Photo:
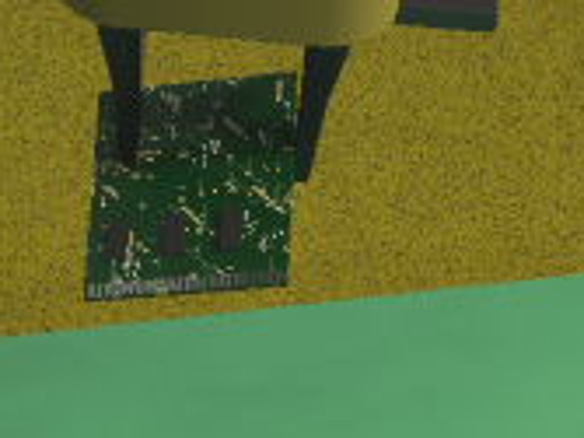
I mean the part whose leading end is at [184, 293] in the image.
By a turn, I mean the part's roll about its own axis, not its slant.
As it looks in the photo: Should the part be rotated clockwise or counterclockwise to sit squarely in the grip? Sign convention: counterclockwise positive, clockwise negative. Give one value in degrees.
-15
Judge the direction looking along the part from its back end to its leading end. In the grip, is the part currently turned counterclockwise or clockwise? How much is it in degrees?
15° clockwise
